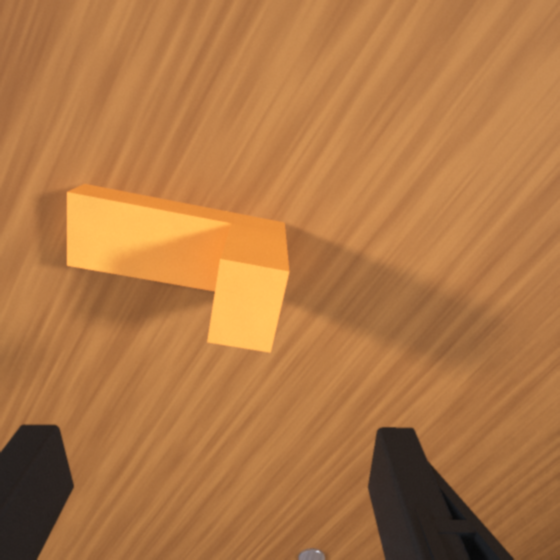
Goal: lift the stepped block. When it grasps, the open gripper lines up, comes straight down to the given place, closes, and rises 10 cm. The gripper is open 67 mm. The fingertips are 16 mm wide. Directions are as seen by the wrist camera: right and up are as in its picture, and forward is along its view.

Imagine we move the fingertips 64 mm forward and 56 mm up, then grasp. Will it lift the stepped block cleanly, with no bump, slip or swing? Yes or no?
Yes

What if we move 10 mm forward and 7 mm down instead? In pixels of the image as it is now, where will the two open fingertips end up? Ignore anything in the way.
(89, 468) and (362, 470)

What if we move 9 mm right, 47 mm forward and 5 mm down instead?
(166, 410) and (366, 412)

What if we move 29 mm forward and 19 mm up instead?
(119, 347) and (349, 350)

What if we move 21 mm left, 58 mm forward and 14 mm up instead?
(92, 349) and (278, 352)
